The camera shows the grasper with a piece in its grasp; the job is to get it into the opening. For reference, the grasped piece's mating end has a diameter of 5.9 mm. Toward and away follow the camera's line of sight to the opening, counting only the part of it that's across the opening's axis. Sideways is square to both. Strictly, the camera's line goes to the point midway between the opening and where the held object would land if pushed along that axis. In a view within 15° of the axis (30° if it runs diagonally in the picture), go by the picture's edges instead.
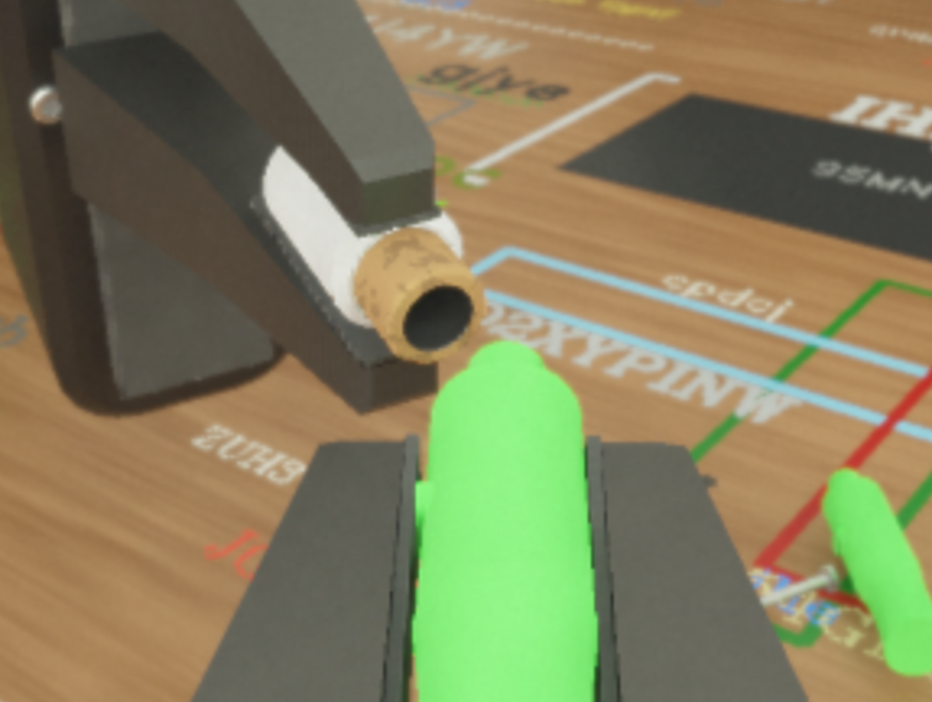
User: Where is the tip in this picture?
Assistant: (506, 372)
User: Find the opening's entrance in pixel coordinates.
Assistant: (438, 318)
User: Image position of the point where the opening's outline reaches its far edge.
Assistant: (456, 340)
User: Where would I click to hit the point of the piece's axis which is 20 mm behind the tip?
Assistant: (505, 554)
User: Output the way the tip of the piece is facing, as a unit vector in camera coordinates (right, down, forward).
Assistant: [0.00, -0.46, 0.89]
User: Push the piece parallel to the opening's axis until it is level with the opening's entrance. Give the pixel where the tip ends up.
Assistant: (450, 305)
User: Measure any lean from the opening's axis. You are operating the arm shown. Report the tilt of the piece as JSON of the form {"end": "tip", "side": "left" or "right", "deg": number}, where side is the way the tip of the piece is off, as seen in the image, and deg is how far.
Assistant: {"end": "tip", "side": "right", "deg": 22}
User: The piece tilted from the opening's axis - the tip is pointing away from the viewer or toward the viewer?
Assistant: away
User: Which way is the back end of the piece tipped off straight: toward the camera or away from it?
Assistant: The back end is tipped toward the camera.
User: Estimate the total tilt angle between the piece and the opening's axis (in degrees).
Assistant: 27
